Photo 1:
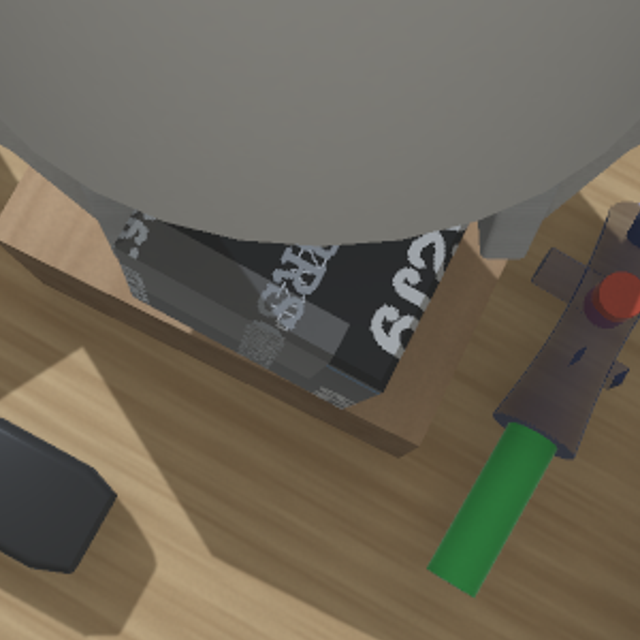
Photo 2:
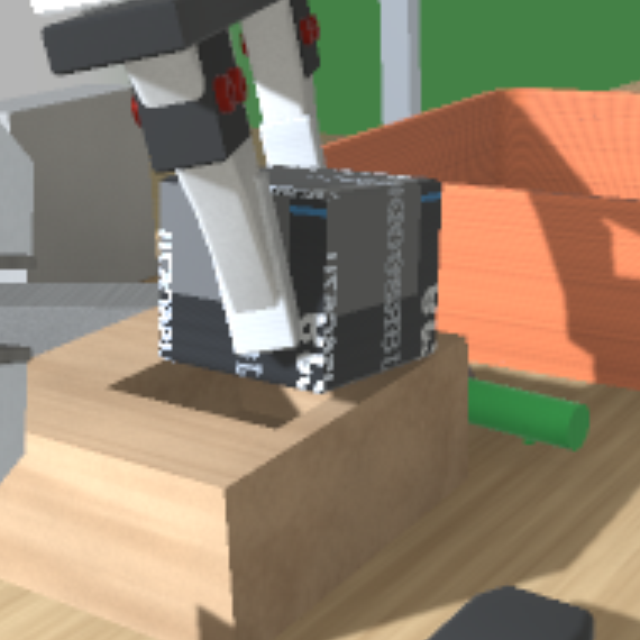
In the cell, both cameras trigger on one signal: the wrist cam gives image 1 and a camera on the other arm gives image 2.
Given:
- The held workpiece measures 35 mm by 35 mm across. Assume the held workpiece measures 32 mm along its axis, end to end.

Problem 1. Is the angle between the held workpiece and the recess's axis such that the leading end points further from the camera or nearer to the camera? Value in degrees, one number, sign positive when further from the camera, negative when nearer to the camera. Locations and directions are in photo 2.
-5.8
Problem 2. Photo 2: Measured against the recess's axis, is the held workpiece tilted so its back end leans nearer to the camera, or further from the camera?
further
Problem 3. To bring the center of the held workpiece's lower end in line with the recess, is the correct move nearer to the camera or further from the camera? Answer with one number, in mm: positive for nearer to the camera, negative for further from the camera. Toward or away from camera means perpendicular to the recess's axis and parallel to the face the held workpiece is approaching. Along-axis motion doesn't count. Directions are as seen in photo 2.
-1
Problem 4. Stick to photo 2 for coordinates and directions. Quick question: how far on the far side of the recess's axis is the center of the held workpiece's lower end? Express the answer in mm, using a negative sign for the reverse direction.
-1
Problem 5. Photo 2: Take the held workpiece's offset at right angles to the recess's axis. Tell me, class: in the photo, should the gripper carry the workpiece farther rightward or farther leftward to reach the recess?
It should carry it farther leftward.
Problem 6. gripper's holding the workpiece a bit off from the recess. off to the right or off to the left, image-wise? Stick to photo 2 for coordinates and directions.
to the right
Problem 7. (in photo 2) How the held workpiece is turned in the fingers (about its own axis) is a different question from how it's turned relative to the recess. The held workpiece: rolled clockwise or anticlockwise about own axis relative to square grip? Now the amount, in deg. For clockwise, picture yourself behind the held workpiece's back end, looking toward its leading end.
clockwise, 27.7°
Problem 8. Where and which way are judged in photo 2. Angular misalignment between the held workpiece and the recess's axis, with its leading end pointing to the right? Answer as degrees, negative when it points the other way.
-4.1
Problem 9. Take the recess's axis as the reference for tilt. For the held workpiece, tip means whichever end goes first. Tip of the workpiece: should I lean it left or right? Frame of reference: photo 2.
Right.
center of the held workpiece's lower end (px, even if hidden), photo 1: x=292, y=254
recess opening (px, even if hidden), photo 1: x=286, y=208
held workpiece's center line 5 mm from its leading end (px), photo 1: x=296, y=246
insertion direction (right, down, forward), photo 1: [-0.02, 0.17, 0.99]
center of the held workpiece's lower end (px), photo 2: x=299, y=358
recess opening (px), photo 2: x=254, y=371
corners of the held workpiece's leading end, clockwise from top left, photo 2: x=166, y=360, x=282, y=328, x=427, y=355, x=321, y=394
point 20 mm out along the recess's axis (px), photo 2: x=248, y=264
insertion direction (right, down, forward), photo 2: [0.04, 0.96, 0.28]
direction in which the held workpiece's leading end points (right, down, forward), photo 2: [-0.03, 0.98, 0.18]
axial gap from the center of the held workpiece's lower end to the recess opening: 2 mm
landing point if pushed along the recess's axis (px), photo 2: x=300, y=370
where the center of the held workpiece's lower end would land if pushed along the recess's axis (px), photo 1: x=292, y=258
